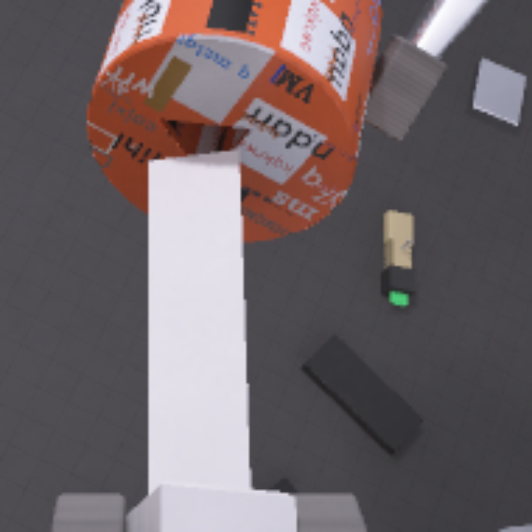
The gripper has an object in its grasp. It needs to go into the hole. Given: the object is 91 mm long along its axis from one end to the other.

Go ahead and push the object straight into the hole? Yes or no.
No. Swing the object's tail end 14° to the left and 5° nearer to the camera, pivoting on its tip. Twist it 6° clockwise, as seen from its tail end. Then guide it straight in.
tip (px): (197, 171)
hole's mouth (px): (205, 145)
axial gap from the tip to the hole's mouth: 6 mm
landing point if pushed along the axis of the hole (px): (204, 144)
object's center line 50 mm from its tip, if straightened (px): (134, 406)
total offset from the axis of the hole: 0 mm
